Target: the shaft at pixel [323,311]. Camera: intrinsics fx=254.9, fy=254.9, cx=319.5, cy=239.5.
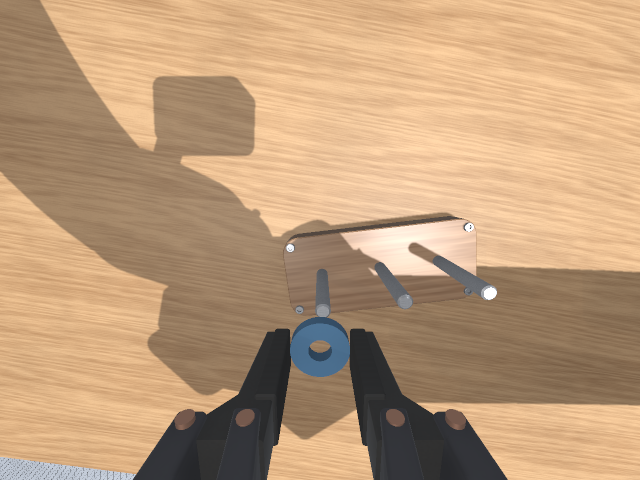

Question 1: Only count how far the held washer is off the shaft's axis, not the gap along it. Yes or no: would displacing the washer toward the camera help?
Yes
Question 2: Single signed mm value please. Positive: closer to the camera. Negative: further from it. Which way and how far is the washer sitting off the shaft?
-15
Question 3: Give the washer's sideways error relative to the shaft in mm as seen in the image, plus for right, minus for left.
-1 mm
